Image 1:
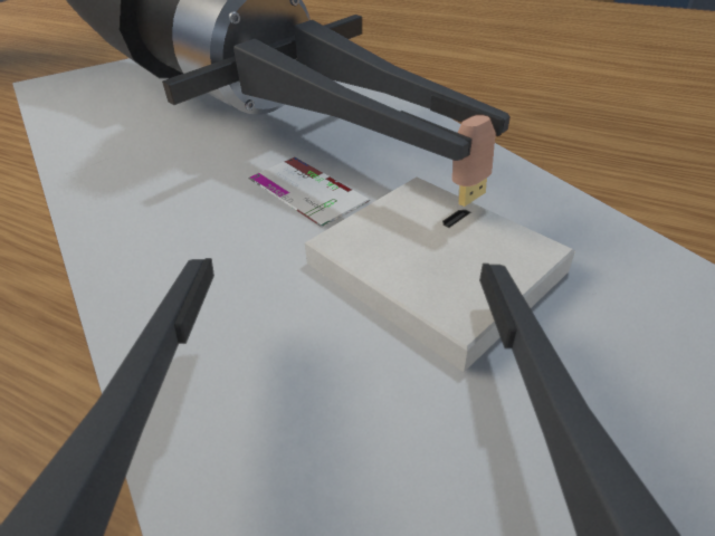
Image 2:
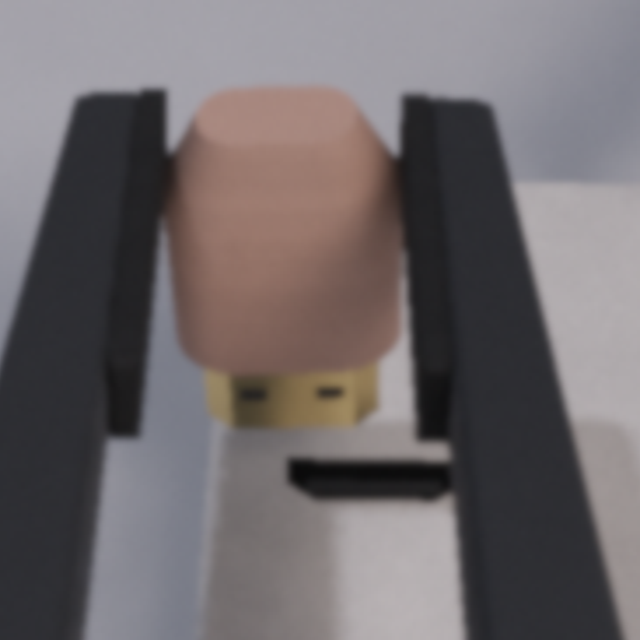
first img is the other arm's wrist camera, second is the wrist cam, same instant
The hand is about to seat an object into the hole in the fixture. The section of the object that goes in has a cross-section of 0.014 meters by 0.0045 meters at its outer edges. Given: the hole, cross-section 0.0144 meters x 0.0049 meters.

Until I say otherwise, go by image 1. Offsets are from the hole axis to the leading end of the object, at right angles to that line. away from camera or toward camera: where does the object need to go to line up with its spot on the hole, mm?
toward camera, 4.8 mm
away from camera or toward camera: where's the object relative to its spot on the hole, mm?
away from camera, 4.8 mm
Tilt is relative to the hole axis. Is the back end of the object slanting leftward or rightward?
It slants leftward.
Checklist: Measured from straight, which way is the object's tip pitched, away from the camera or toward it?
The tip is pitched 5.0° toward the camera.
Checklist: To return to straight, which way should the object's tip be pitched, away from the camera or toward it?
The tip should be pitched 5.0° away from the camera.
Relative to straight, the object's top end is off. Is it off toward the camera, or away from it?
away
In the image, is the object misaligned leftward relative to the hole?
No
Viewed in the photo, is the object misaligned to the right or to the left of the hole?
Right
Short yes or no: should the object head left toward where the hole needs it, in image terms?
Yes
